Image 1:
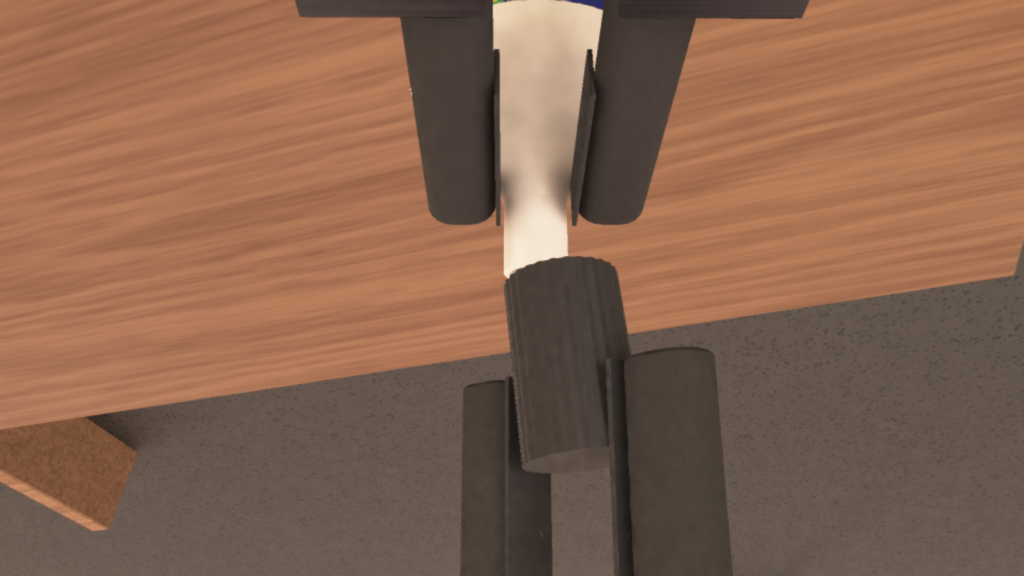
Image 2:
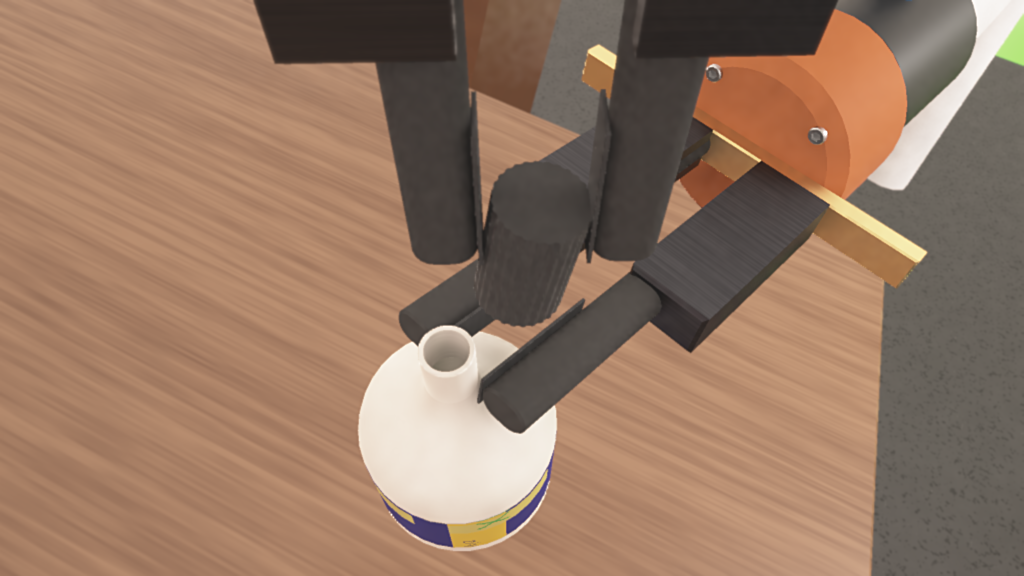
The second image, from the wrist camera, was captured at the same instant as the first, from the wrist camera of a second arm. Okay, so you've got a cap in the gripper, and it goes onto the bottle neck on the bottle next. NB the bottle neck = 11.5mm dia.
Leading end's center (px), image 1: [560, 281]
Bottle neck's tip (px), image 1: [536, 274]
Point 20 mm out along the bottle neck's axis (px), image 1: [537, 384]
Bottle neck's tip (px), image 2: [446, 350]
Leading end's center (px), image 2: [518, 288]
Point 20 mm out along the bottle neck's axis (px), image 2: [438, 299]
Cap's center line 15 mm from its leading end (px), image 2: [530, 244]
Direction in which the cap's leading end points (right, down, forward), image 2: [-0.14, 0.53, 0.84]
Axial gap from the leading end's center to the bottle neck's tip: 6.8 mm
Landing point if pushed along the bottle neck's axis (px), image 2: [517, 305]
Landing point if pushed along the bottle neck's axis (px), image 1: [559, 240]
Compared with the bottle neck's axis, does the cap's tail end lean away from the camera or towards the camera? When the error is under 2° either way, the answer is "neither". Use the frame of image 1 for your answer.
Towards
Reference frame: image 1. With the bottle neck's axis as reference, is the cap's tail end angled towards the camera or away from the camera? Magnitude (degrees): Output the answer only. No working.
6° towards
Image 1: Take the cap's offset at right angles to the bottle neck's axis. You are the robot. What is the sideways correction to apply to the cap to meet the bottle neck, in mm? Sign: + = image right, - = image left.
-4.0 mm
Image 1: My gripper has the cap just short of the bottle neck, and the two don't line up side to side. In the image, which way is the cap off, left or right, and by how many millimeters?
Right, 4.0 mm
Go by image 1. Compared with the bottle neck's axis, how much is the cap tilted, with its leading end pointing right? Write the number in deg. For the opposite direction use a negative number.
-6
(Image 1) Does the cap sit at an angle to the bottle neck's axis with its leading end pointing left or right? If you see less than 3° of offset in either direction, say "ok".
Left
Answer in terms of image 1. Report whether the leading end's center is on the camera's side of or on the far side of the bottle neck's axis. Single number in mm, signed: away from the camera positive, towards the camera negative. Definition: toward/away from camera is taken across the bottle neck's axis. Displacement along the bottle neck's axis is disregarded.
-17.2
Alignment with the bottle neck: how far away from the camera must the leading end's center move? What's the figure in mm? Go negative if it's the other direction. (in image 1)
+17.2
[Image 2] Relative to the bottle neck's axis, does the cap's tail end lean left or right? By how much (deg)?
8° right
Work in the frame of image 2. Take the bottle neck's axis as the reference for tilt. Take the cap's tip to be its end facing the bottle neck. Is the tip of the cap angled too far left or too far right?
Too far left
